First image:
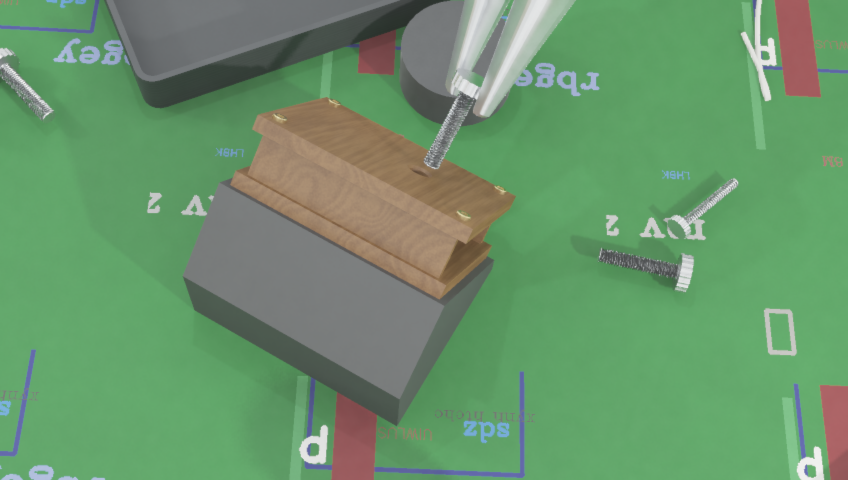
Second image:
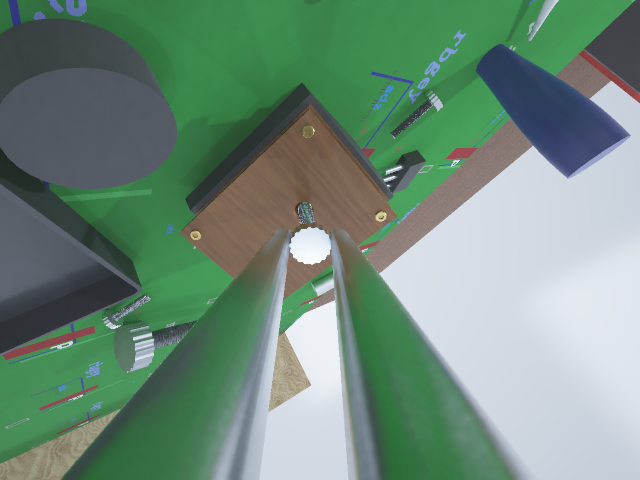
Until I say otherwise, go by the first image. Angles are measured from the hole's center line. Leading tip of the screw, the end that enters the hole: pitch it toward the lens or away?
Toward the lens
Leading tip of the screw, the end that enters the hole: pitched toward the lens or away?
Away
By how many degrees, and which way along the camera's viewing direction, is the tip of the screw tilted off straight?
4° away from the camera
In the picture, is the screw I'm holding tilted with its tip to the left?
Yes
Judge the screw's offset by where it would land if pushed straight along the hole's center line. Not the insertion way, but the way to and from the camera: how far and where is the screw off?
0.7 mm too far from the camera
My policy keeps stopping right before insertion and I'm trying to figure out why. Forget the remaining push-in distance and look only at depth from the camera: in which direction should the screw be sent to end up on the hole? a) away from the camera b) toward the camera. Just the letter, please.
b
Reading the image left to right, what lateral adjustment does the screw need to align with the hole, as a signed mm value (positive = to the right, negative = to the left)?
-2.6 mm
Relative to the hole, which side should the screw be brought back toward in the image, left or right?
Left
